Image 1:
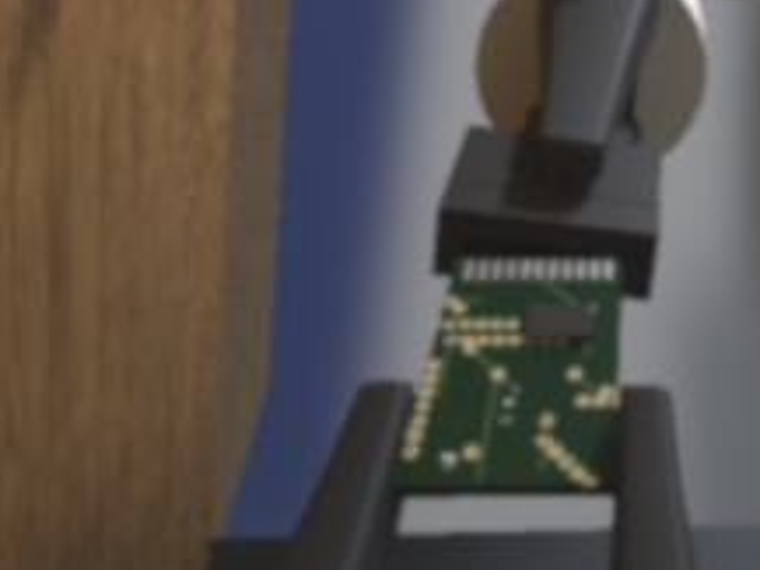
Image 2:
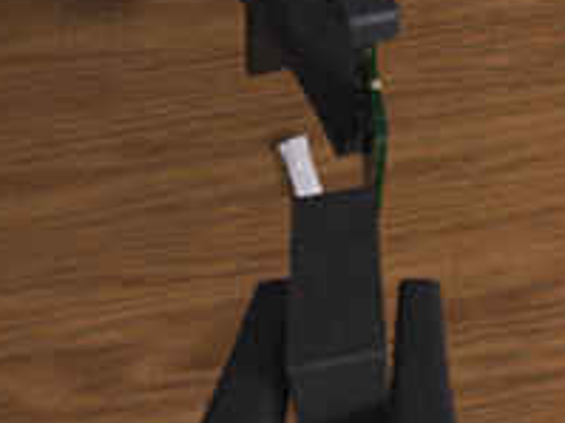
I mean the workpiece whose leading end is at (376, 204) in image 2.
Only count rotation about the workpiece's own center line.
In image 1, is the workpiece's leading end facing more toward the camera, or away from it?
away
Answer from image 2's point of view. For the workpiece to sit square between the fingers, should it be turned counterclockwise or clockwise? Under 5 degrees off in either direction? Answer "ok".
ok
